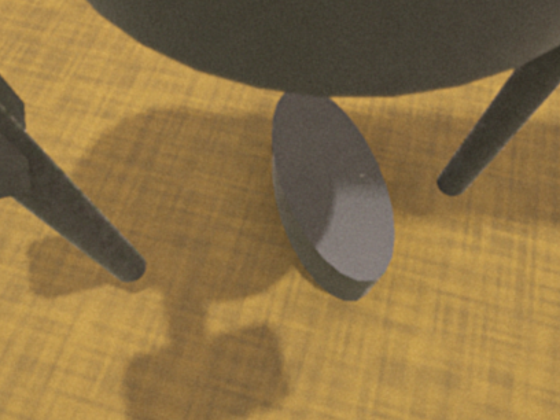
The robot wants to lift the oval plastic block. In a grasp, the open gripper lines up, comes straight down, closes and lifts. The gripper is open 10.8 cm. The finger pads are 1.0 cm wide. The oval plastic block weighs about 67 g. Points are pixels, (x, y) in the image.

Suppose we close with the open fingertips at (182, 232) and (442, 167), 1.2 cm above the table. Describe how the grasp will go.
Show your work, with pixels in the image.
Way in: clear.
The fingers overlap it by 2.1 cm from their tips.
Width at the pads: 3.5 cm
Once gripped, the pads press on it head-on.
Weight: about 67 g
Center of mass: (325, 193), 0.1 cm horizontally from the middle of where it's gripped
The pads can hold that.
Answer: It's held firmly, and lifts cleanly.
